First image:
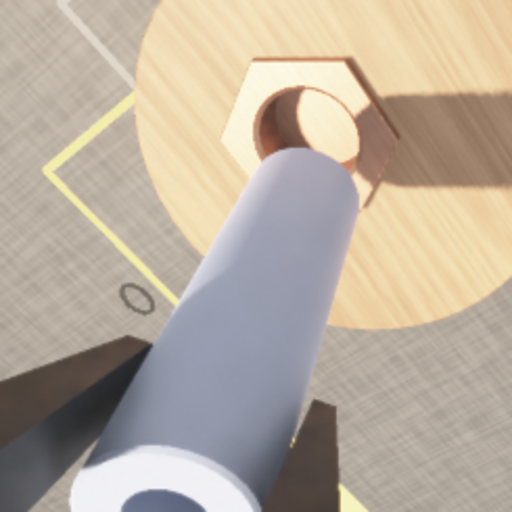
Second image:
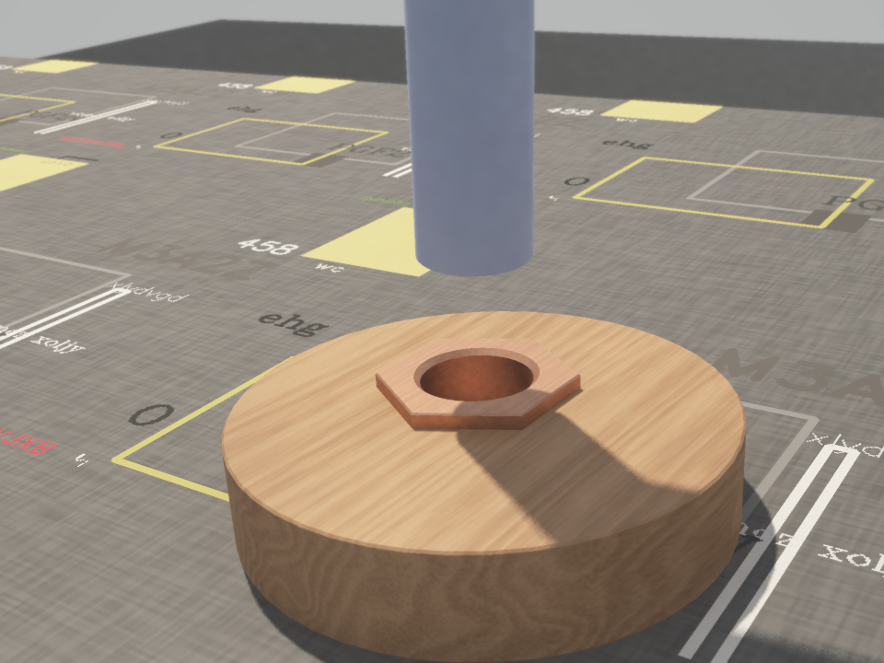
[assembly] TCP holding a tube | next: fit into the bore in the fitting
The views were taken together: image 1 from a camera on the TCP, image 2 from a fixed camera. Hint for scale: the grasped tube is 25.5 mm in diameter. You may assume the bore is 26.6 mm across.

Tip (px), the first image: [304, 199]
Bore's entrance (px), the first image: [307, 140]
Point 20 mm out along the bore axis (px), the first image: [286, 170]
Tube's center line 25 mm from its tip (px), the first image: [283, 250]
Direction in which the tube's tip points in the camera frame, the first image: [0.02, -0.54, 0.84]
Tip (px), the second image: [474, 252]
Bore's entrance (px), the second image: [476, 373]
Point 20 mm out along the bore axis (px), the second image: [472, 293]
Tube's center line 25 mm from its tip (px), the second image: [472, 140]
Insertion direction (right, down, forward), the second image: [0.06, 0.92, 0.39]
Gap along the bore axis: 32.3 mm
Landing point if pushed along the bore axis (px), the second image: [481, 387]
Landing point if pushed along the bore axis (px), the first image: [336, 148]
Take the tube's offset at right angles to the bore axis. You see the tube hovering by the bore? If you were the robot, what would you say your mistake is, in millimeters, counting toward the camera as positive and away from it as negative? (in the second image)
+7.6 mm
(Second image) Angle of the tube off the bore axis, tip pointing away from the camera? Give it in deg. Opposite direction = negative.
4
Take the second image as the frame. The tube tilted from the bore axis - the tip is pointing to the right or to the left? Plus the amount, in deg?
Left, 1°
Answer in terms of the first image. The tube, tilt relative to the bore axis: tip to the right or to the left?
Left
